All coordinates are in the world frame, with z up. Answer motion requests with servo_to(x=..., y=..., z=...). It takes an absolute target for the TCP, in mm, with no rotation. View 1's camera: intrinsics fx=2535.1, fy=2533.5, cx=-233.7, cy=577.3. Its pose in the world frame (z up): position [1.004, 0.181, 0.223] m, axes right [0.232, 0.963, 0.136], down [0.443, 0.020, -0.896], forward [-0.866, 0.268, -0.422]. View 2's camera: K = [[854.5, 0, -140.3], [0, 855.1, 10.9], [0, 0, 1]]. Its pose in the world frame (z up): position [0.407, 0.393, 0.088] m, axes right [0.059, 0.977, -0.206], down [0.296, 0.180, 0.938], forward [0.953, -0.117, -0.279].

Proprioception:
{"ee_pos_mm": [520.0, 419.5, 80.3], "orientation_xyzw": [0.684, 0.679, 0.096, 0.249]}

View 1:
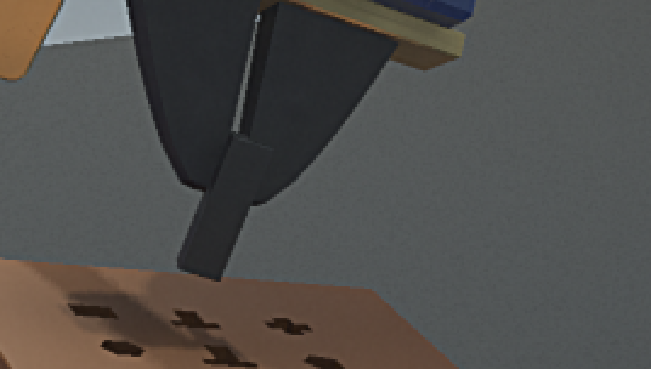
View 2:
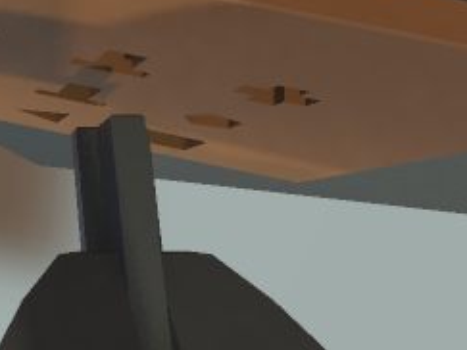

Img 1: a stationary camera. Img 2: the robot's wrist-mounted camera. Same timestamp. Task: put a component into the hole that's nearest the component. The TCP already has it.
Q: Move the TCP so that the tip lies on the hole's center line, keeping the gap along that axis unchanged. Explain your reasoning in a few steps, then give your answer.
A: Now at [520.0, 419.5, 80.3]
Move by [4.8, 0.0, 0.0]
x: 520.0 + 4.8 = 524.8
y: 419.5 + 0.0 = 419.5
z: 80.3 + 0.0 = 80.3
So: servo_to(x=524.8, y=419.5, z=80.3)
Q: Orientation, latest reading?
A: [0.684, 0.679, 0.096, 0.249]
